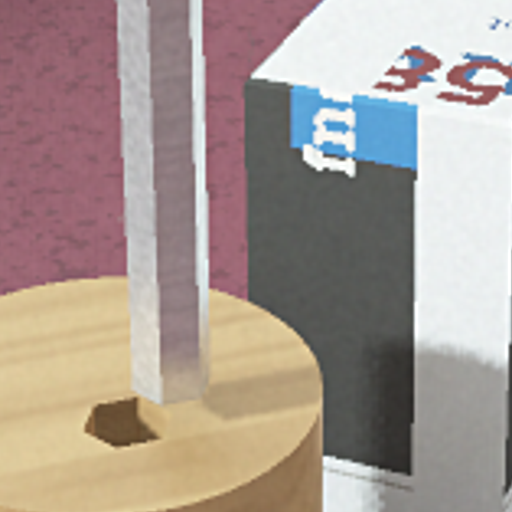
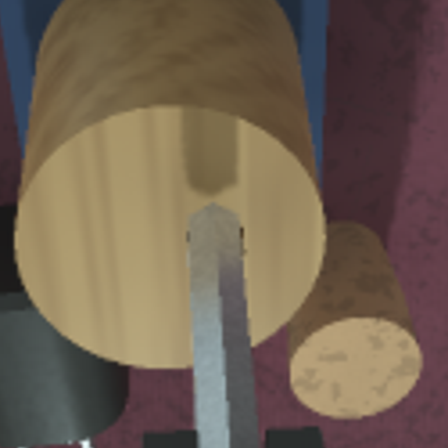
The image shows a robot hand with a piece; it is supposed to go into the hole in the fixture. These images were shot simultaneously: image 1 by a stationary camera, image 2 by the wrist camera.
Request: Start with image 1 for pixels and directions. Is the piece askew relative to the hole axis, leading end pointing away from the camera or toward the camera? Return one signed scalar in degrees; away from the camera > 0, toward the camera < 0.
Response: +0.3

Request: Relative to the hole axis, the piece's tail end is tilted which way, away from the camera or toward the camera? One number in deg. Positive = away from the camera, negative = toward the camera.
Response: -0.3

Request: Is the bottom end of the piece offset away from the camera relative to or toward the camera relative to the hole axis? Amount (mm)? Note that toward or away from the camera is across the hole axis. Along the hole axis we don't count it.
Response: Away, 1.5 mm

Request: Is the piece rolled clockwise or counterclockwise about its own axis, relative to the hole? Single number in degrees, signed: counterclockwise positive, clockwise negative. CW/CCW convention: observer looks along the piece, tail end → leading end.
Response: -1.9
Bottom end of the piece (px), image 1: (171, 383)
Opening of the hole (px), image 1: (127, 422)
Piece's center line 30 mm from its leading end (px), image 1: (161, 82)
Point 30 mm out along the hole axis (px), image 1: (112, 123)
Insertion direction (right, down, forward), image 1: [0.07, 0.88, 0.48]
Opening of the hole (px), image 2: (215, 243)
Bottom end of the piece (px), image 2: (213, 227)
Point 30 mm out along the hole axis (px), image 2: (224, 402)
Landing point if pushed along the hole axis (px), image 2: (212, 214)
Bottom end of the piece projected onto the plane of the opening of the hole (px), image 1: (172, 411)
